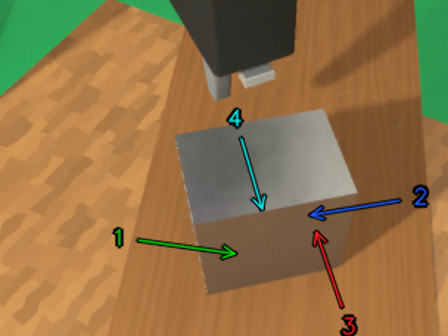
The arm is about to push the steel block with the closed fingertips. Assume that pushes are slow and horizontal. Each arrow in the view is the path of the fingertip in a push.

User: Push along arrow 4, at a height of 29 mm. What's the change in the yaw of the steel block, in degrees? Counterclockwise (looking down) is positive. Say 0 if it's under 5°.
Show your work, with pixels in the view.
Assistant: The push goes from (241, 138) to (262, 208).
In the view, it goes mostly down.
The center of mass is at (263, 205). Projected to the push's height, it's at (263, 216).
The push's line passes through the center of mass.
Pushing down, through the center of mass, slides it with almost no turn.
Answer: 0
